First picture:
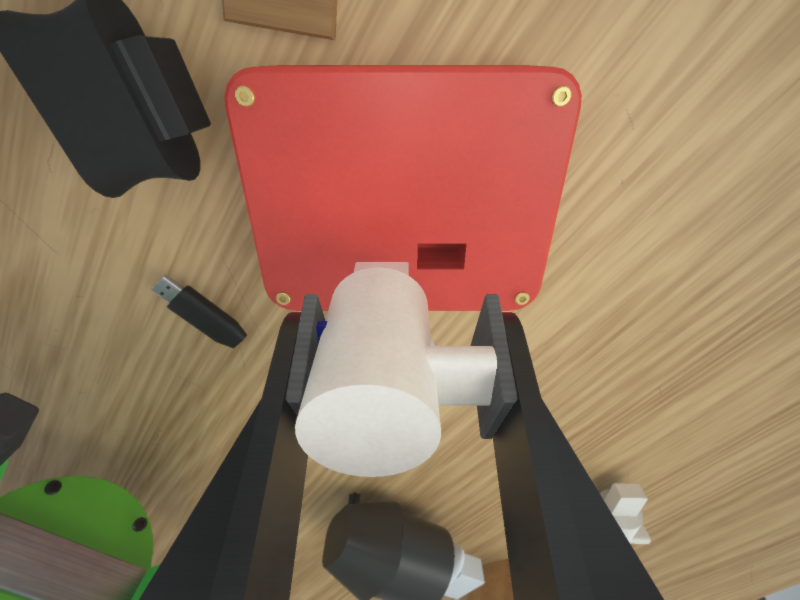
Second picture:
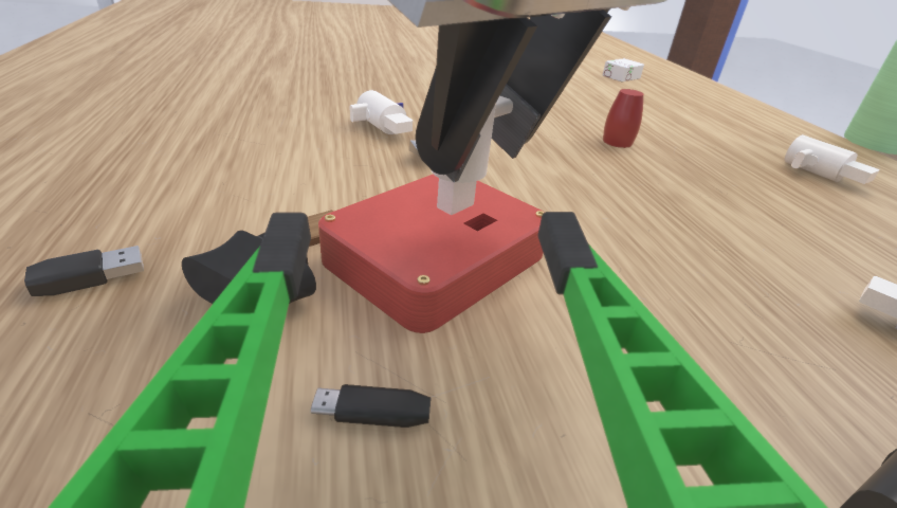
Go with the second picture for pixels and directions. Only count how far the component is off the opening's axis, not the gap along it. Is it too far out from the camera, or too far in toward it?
Too far in toward the camera, 11.5 mm.
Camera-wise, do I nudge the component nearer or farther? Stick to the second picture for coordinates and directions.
farther
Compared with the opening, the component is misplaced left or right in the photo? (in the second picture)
Left
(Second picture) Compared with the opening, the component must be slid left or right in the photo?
Right
